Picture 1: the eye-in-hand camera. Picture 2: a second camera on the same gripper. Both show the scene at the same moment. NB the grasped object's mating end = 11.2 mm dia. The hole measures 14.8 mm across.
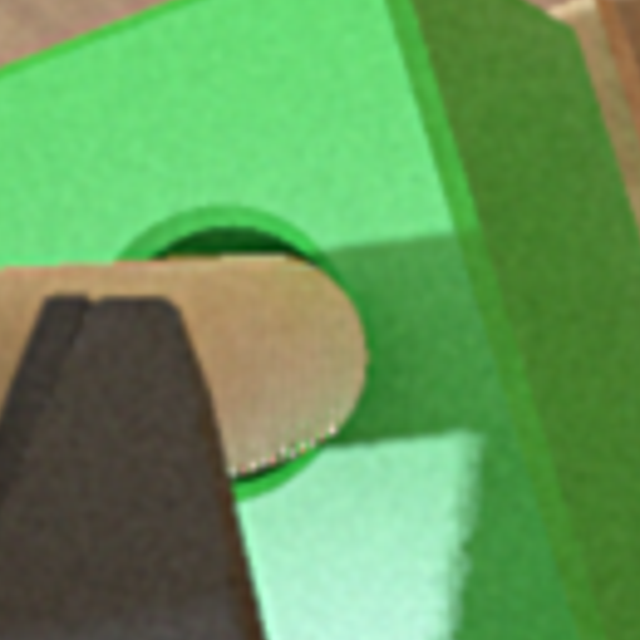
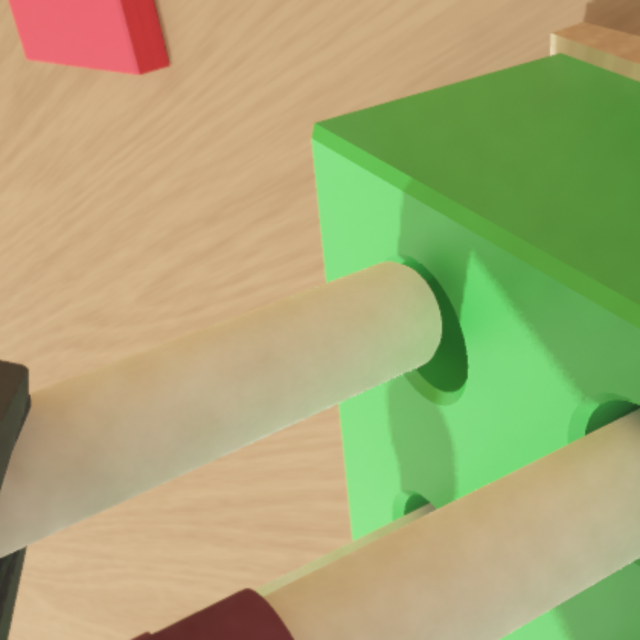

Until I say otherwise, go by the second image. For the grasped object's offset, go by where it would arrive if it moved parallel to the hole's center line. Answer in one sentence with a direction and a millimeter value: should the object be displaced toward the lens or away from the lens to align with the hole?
It should be displaced 3.8 mm away from the lens.

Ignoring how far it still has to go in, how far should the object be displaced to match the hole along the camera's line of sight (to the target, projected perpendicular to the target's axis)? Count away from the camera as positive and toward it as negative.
+3.8 mm

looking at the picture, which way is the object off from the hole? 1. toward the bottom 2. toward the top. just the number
2

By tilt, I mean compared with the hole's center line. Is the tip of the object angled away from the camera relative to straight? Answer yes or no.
yes

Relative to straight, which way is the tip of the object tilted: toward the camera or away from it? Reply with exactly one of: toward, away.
away
